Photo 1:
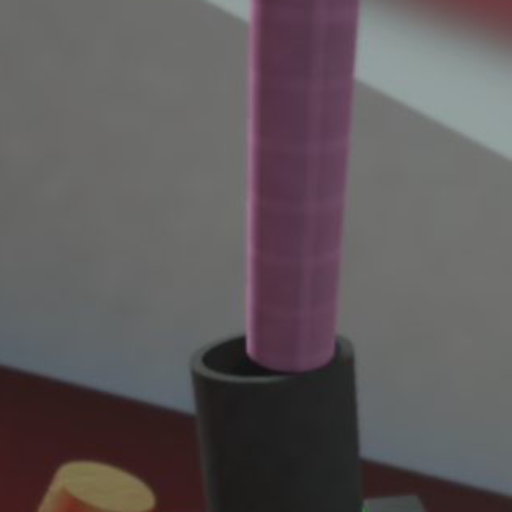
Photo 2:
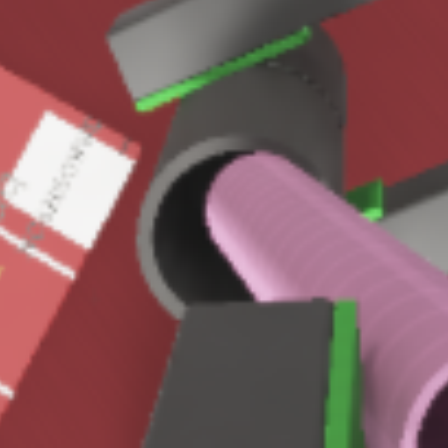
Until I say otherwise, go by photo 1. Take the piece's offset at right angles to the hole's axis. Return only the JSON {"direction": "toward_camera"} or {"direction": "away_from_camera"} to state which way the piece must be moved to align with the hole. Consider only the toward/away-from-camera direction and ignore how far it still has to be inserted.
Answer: {"direction": "away_from_camera"}

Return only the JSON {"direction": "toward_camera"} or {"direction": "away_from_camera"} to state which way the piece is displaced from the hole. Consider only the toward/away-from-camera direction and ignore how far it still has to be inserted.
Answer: {"direction": "toward_camera"}

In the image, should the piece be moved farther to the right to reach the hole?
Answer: No

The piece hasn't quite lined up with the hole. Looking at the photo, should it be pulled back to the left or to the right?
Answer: It should be pulled back to the left.

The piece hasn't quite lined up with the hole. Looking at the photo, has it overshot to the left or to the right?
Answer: It has overshot to the right.

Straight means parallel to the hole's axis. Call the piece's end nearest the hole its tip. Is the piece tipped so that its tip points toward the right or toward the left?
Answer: Its tip points toward the left.

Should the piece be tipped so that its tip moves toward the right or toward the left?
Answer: Its tip should move toward the right.

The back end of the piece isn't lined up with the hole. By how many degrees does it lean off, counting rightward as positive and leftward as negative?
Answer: +6°

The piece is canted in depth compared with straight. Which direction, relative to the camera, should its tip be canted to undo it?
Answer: Toward the camera

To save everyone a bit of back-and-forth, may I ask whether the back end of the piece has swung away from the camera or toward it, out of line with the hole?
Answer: Toward
